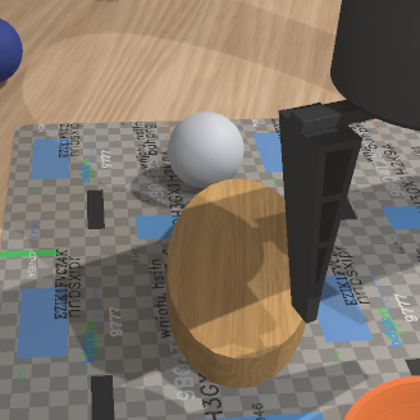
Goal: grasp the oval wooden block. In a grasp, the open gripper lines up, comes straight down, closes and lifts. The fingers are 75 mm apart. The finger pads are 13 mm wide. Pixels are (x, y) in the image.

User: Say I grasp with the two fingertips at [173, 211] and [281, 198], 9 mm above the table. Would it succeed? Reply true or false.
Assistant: false
